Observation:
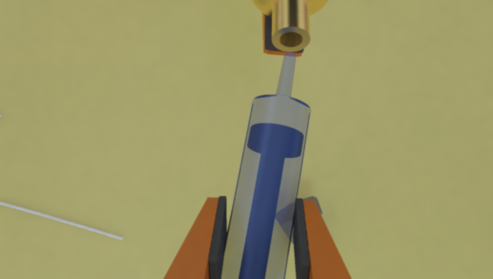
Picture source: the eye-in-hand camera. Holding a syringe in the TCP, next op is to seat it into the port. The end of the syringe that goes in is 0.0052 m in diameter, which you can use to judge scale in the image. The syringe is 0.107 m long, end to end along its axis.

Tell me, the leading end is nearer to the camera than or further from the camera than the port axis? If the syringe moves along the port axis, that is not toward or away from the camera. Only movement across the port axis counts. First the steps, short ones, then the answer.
Leading end at [290, 54], port at [291, 39]
Gap along the axis ≈ 2.9 mm
Pushed straight in, it lands at [290, 48]
Its miss has a component of 8.3 px further from the camera
Scale that way ≈ 1.91 px/mm
Offset = 8.3 / 1.91 = 4.3 mm
Answer: further
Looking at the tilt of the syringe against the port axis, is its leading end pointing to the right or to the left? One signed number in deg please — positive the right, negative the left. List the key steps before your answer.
Leading end at [290, 54]
50 mm back along its center line: [265, 198]
If it were straight, that would be at [291, 193]
The difference has a component of 26.8 px to the left
At about 3.34 px/mm, that's 26.8 / 3.34 = 8.0 mm
Its back end leans asin(8.0 / 50) = 9° that way, so its leading end points to the right
Answer: 9
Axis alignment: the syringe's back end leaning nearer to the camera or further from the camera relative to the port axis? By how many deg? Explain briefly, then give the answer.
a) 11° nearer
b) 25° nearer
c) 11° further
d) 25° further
If it were straight, the syringe would be seen about 52° from end-on
It's seen about 63° from end-on
Its back end leans 63 - 52 = 11° further from the camera, so its leading end points nearer to the camera
Answer: c
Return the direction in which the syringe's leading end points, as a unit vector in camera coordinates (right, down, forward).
[0.18, -0.94, 0.28]
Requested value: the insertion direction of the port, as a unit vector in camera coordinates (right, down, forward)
[0.04, -0.88, 0.47]
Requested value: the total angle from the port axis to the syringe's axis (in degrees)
14
